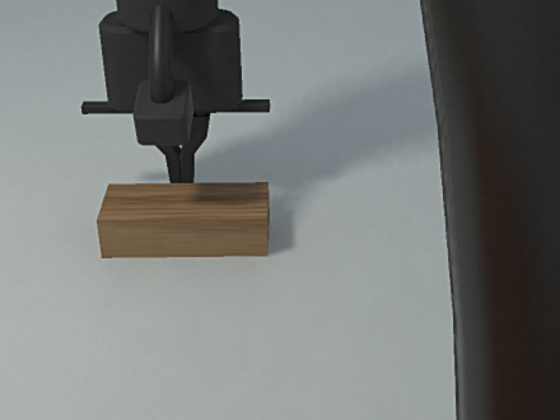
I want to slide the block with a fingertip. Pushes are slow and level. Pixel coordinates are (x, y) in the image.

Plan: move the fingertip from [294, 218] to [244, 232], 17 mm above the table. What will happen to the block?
It slides, and turns clockwise by about 15° (seen from above).

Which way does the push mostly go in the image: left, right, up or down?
left
